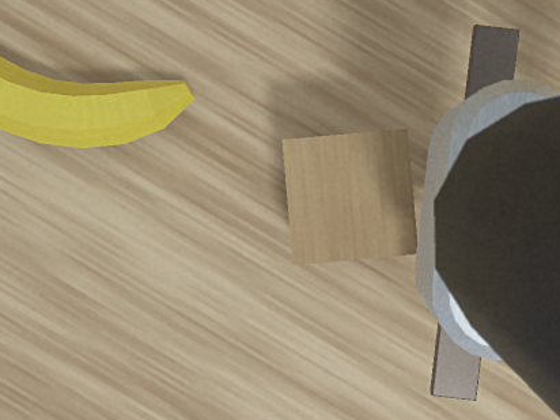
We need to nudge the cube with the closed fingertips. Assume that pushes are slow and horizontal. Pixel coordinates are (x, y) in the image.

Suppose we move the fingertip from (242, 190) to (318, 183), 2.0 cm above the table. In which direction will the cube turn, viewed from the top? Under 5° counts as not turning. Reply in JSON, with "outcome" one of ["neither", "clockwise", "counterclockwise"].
{"outcome": "clockwise"}
